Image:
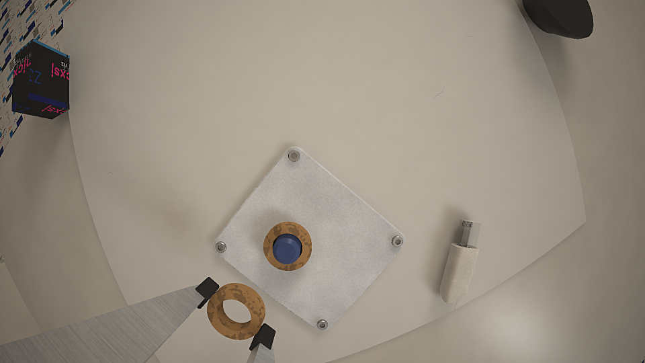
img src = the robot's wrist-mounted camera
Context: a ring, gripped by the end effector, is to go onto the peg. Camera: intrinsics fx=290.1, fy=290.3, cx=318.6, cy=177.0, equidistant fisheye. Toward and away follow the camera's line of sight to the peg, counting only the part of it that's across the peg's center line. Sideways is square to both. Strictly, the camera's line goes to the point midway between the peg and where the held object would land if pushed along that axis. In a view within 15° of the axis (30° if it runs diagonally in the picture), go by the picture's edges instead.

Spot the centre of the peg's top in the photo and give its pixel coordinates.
(286, 252)
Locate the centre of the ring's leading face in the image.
(238, 308)
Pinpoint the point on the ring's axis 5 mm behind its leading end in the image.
(235, 312)
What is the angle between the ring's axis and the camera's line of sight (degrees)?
30
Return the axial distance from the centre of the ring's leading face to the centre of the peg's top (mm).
17.2
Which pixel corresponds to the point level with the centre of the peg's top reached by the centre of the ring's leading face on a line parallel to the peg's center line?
(246, 293)
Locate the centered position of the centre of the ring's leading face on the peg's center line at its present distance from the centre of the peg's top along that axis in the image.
(282, 262)
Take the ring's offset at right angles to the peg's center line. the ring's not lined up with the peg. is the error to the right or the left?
to the left
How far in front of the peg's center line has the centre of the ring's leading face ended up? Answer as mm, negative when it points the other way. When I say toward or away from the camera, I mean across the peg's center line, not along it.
-29.6
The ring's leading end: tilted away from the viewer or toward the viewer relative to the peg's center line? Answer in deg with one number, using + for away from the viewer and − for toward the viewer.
1
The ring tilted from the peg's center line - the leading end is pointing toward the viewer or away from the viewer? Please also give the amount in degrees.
1 deg away
